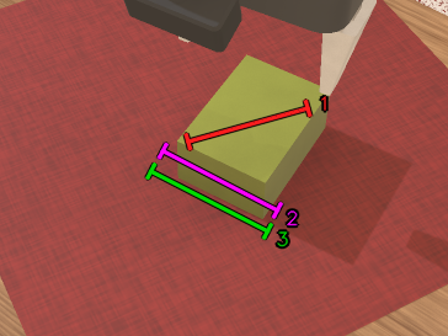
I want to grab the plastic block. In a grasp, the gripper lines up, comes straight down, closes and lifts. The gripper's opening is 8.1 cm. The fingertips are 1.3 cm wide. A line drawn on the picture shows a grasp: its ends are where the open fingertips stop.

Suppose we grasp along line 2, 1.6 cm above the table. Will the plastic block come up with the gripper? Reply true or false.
true
